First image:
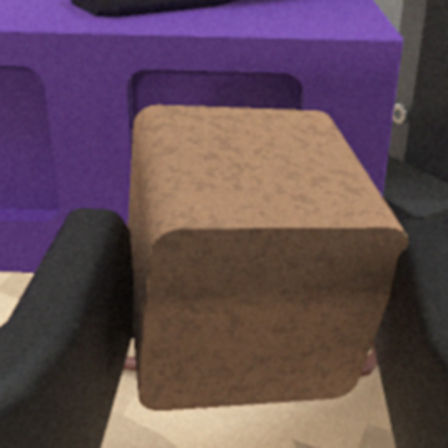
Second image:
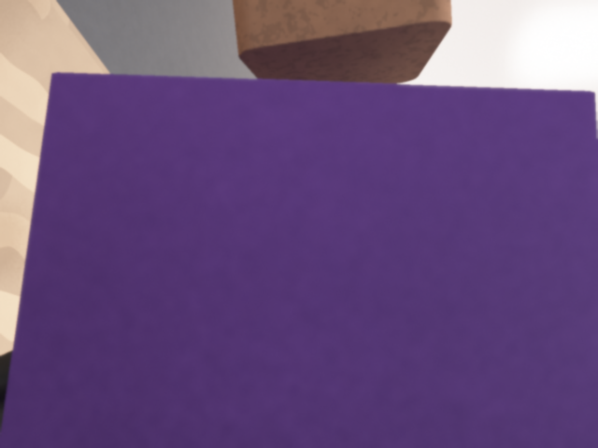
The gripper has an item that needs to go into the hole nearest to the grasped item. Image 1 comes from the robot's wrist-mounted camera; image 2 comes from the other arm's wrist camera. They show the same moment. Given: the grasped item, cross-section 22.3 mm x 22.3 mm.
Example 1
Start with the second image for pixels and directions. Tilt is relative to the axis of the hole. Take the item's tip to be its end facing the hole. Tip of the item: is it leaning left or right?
Right.

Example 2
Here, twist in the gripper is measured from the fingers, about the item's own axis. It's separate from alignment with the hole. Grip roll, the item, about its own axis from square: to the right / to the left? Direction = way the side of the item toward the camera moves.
Left

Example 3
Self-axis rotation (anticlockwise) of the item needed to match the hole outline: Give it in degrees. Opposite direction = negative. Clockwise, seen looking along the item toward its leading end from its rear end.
6.6

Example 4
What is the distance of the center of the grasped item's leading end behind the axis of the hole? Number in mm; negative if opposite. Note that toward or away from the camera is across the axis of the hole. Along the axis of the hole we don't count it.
-2.3

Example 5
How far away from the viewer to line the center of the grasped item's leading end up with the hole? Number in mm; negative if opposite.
2.3

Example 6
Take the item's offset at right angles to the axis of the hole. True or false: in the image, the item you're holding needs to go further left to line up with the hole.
True

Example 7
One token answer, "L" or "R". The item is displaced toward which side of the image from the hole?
R

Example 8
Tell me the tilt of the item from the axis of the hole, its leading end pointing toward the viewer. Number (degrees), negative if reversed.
-14.2
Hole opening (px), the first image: (214, 154)
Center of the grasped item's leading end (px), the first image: (226, 194)
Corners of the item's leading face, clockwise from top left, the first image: (134, 103), (337, 111), (299, 265), (125, 269)
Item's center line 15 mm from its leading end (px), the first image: (253, 281)
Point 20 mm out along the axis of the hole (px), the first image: (200, 228)
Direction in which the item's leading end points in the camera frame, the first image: [-0.18, -0.57, 0.80]
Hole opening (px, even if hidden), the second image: (331, 173)
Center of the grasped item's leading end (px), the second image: (342, 69)
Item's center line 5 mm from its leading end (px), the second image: (339, 29)
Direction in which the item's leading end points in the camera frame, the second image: [0.09, 0.99, 0.11]
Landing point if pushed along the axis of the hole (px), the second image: (338, 168)
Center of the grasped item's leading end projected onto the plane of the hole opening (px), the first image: (232, 149)

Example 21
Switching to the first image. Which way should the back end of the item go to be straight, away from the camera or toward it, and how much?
Toward the camera, 6.0 degrees.
